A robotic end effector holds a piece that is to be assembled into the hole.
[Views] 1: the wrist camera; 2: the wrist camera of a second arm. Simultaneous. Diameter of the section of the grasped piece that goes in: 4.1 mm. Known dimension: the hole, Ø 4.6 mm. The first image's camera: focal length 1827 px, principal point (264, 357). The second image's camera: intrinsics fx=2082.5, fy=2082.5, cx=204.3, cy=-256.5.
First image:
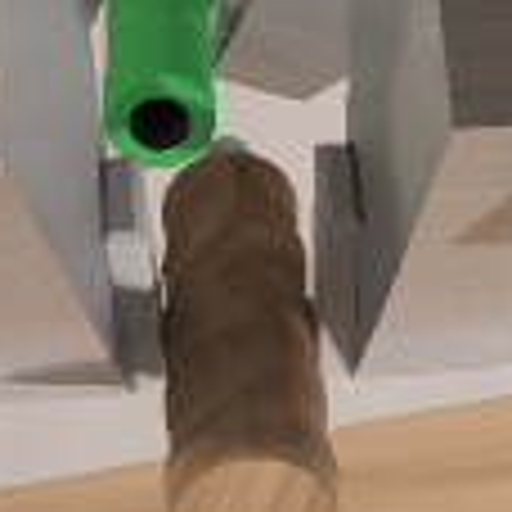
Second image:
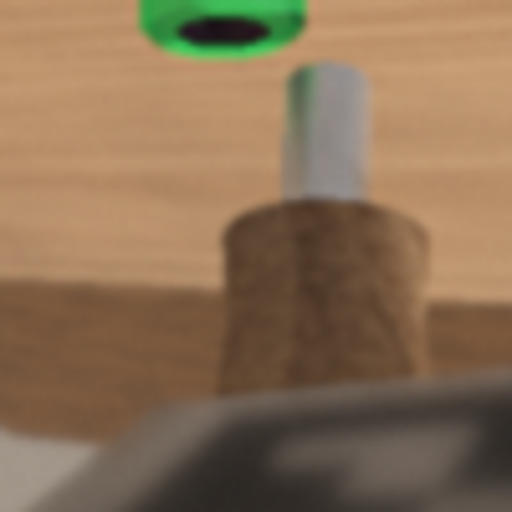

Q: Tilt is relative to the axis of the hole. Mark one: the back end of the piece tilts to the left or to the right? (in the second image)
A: left

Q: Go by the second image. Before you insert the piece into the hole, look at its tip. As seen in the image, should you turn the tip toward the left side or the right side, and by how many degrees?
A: The left side, 3 degrees

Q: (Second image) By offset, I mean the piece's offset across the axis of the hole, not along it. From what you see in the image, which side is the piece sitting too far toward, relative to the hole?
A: The right

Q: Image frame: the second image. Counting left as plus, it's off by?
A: -4.9 mm

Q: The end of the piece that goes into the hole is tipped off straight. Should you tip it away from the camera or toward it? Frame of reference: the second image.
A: toward
